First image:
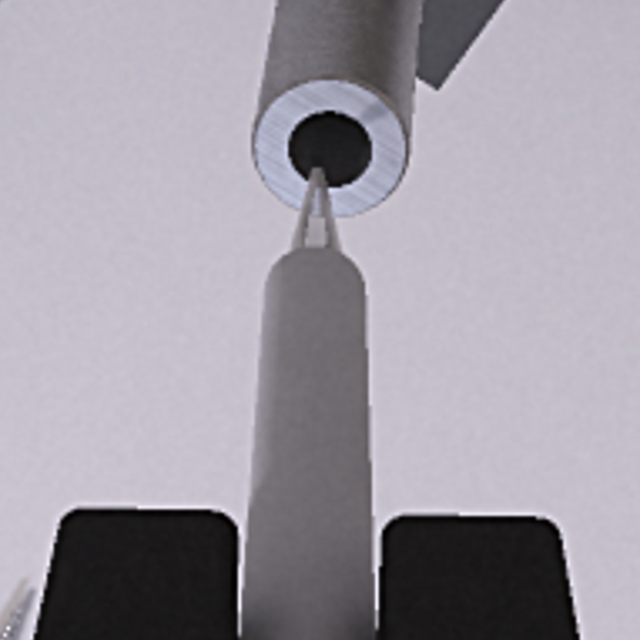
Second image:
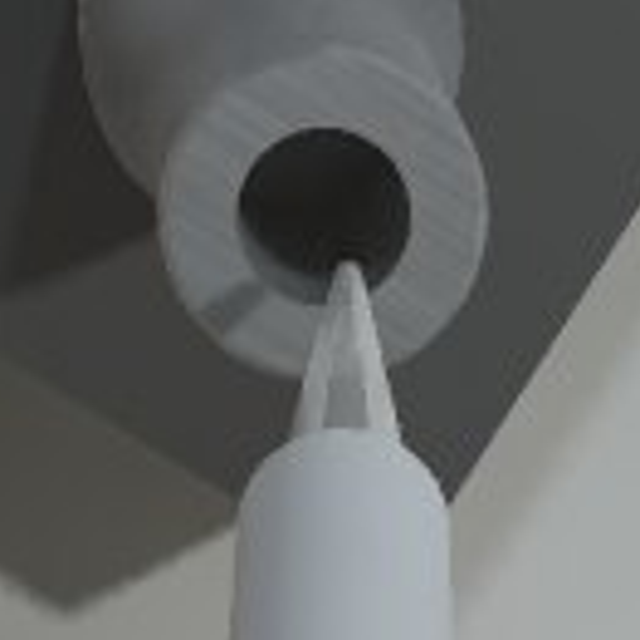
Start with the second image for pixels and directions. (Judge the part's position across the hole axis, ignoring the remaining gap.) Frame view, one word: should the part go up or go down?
up

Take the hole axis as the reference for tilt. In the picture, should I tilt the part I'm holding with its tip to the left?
Yes

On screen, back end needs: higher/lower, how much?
Higher, 9°

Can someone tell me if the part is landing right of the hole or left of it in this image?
It's landing right of it.

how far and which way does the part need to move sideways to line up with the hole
0.7 mm left
